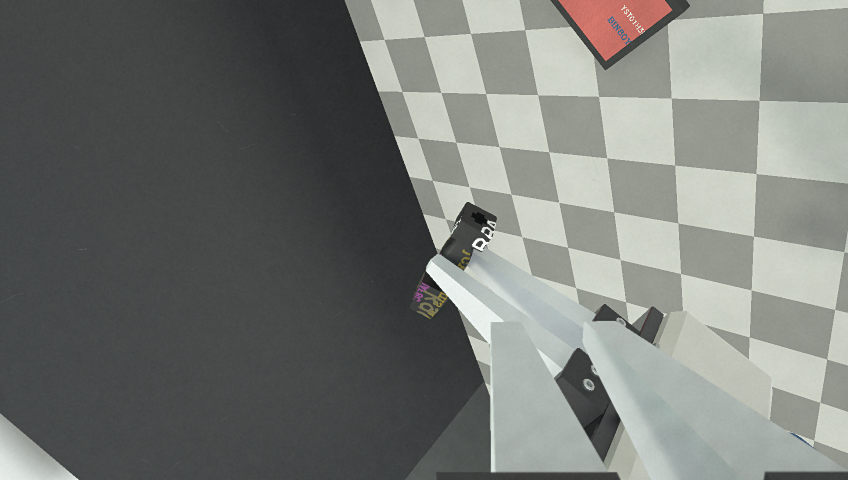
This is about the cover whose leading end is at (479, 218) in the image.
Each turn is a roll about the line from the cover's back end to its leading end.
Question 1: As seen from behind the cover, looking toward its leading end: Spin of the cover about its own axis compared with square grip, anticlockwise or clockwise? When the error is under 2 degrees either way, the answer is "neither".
Clockwise
